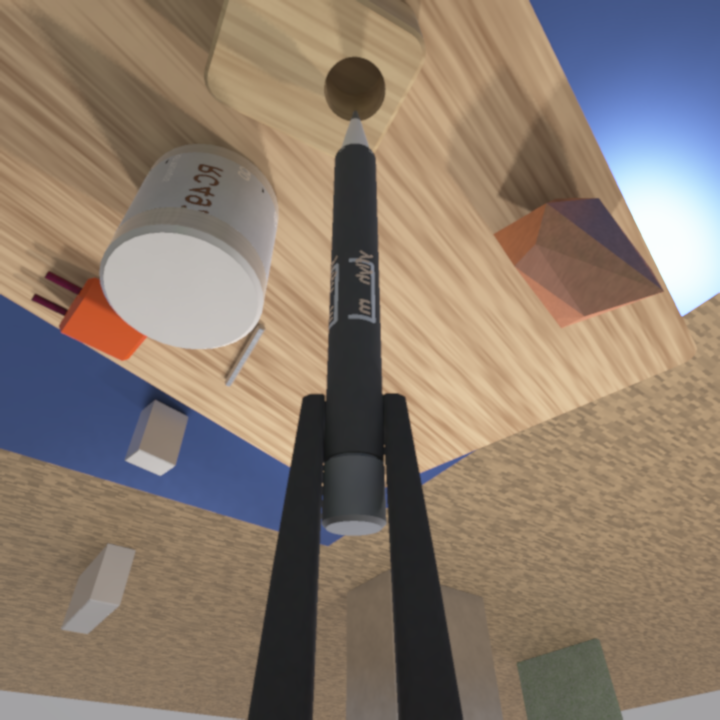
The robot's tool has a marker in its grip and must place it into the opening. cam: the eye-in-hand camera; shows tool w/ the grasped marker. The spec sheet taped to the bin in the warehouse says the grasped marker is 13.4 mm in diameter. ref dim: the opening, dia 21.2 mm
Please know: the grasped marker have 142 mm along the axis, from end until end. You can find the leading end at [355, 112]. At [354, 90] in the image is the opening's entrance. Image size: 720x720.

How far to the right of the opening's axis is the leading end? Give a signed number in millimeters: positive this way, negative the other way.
0
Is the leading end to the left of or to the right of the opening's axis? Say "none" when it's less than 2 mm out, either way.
none
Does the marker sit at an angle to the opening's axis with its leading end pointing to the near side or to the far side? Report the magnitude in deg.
12 deg to the near side
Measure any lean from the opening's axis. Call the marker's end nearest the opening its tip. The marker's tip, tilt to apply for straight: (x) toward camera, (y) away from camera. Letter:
y
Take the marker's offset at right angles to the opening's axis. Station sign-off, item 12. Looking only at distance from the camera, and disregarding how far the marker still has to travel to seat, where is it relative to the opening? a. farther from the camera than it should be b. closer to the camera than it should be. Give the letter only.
a
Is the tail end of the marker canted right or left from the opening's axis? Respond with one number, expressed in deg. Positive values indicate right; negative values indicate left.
-1
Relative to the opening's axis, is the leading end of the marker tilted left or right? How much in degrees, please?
1 deg right
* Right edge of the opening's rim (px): [385, 90]
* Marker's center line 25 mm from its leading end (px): [355, 158]
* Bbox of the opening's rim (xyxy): [323, 56, 385, 121]
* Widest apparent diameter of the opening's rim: 65 px
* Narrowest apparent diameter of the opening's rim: 61 px
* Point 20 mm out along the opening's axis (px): [355, 113]
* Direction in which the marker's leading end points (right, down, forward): [0.00, -0.85, 0.53]
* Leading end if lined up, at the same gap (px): [354, 92]
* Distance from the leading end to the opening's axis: 6 mm
